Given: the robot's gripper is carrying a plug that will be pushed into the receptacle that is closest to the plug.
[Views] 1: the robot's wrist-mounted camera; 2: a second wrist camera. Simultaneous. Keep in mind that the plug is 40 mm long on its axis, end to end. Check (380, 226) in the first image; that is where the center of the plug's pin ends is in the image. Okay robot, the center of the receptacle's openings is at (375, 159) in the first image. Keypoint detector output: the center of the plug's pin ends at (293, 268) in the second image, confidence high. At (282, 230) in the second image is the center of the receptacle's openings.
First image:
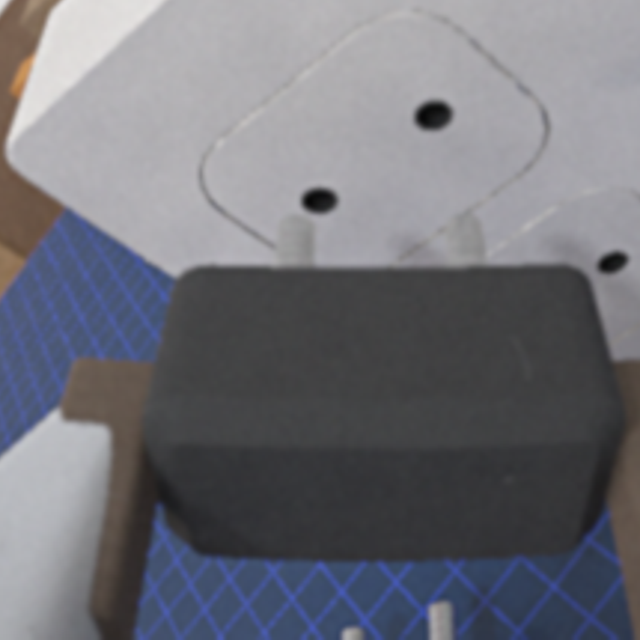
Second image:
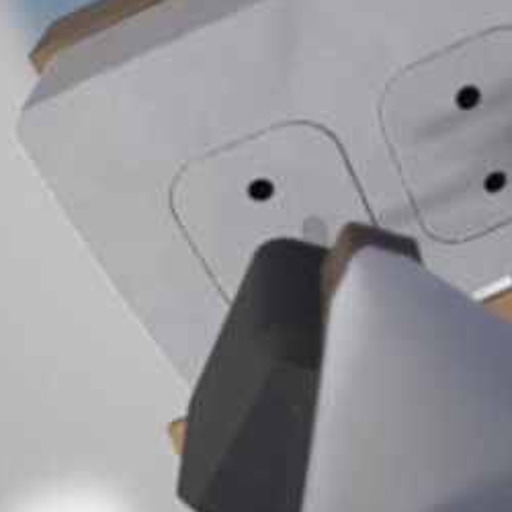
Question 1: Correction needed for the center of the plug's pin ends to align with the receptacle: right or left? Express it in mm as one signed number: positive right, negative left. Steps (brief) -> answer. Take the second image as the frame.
Tip at (293, 268), receptacle at (282, 230)
Gap along the axis ≈ 10.9 mm
Pushed straight in, it lands at (286, 233)
Its miss has a component of 3.1 px right
Scale that way ≈ 5.57 px/mm
Offset = 3.1 / 5.57 = 0.6 mm
Answer: -0.6
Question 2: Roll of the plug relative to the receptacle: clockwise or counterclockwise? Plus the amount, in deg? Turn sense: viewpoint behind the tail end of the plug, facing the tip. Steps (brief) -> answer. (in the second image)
Across its tip, its midline runs from (281, 265) to (305, 271)
Matched to the receptacle, that would run from (282, 272) to (305, 264)
So it's rolled about 43° clockwise
Answer: Clockwise, 43 degrees
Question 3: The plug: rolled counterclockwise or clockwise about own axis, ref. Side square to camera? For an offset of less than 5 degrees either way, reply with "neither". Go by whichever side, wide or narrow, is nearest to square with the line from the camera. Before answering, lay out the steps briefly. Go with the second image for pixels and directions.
Across its tip, its midline runs from (281, 265) to (305, 271)
Square to the camera, that would run from (281, 268) to (306, 268)
So it's rolled about 21° clockwise
Answer: Clockwise
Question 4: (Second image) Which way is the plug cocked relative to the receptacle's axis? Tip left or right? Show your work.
Tip at (293, 268)
30 mm back along its center line: (295, 405)
If it were straight, that would be at (322, 397)
The difference has a component of 27.8 px left
At about 7.56 px/mm, that's 27.8 / 7.56 = 3.7 mm
Its tail end leans asin(3.7 / 30) = 7° that way, so its tip points right
Answer: Right
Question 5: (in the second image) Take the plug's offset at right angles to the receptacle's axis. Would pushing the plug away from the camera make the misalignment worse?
Yes
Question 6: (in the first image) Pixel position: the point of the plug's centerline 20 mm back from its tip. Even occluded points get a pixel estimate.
(382, 349)
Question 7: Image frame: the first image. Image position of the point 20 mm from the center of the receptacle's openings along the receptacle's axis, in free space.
(390, 278)
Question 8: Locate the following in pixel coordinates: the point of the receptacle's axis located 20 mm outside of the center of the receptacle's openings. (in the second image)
(296, 299)
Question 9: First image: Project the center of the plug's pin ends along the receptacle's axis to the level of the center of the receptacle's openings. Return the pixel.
(372, 164)
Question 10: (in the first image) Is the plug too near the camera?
No
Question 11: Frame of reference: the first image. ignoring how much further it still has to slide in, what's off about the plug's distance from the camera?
it's too far
